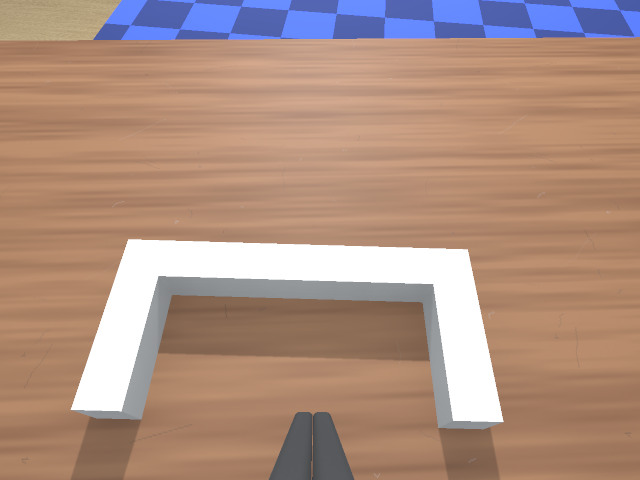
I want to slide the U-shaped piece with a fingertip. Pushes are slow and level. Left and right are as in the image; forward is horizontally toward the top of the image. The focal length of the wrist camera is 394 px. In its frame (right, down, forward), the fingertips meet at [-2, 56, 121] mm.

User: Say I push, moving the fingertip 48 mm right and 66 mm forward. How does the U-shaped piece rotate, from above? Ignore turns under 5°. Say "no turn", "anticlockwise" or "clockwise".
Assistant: anticlockwise

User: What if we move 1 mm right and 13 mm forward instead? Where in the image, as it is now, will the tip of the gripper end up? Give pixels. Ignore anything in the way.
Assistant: [315, 377]

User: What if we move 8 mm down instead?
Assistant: [312, 425]
